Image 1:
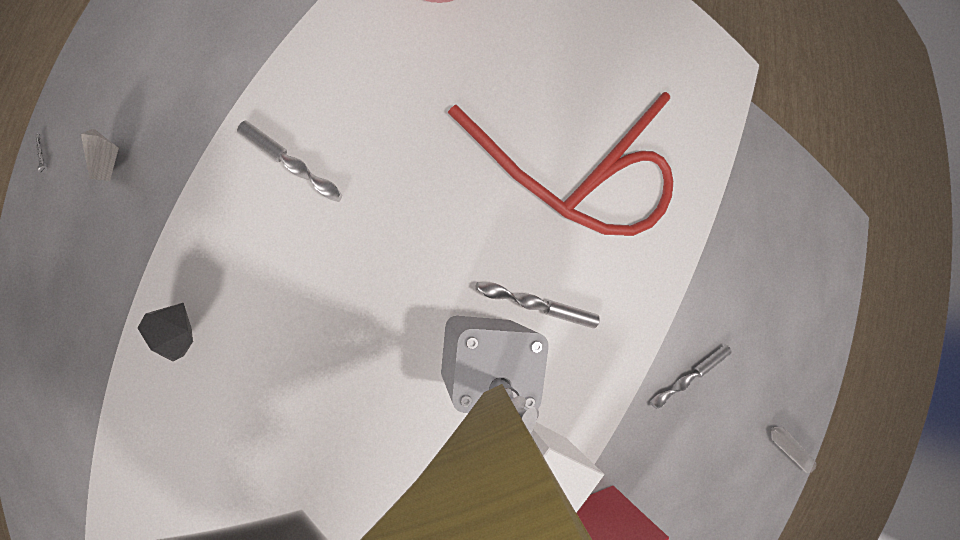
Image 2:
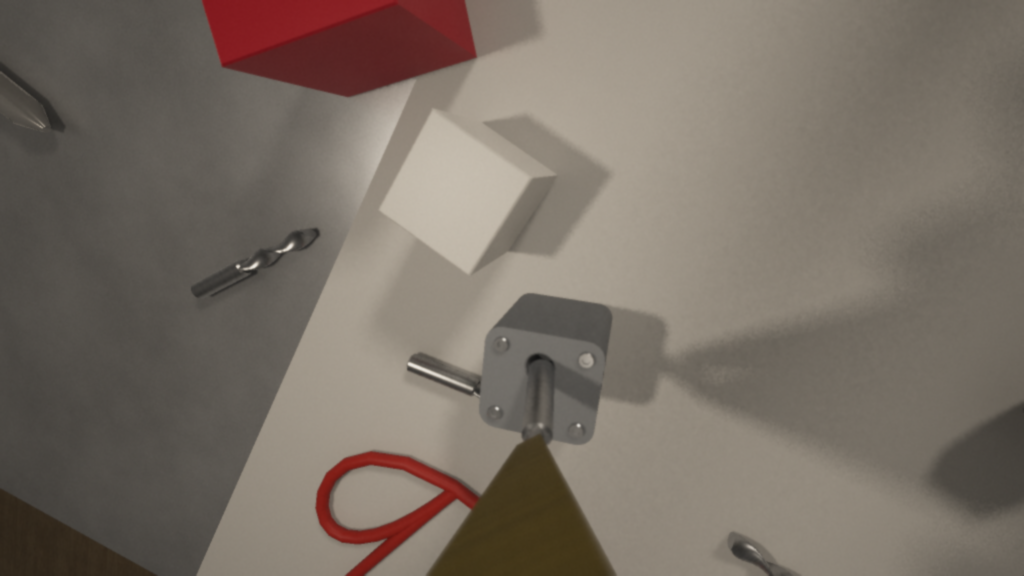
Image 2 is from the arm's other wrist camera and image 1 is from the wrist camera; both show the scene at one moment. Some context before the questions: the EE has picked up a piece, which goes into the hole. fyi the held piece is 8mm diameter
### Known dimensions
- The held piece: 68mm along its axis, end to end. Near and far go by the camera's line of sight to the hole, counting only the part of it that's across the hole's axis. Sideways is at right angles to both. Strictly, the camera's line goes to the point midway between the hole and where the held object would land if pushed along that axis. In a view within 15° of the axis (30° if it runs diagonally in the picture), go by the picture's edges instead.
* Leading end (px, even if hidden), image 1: (499, 389)
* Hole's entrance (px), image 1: (500, 388)
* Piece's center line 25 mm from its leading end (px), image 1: (506, 397)
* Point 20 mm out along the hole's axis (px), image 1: (514, 404)
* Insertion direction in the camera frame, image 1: [-0.19, 0.00, 0.98]
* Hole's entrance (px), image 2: (539, 367)
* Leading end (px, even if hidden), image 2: (541, 369)
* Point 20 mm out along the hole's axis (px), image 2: (525, 396)
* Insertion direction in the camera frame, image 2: [0.24, -0.23, 0.94]
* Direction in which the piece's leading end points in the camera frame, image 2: [0.09, -0.41, 0.91]
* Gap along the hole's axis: 0.9 mm
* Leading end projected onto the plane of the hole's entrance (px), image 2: (542, 368)
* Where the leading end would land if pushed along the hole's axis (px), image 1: (498, 388)

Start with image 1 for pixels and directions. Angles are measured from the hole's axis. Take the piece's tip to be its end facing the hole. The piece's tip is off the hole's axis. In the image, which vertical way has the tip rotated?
Down

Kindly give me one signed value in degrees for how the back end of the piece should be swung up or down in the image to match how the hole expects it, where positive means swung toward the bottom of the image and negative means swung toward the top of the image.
+11°

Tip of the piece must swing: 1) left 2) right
1

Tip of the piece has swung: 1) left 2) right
2

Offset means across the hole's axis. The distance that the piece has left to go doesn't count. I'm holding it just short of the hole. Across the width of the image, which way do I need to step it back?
To the right.
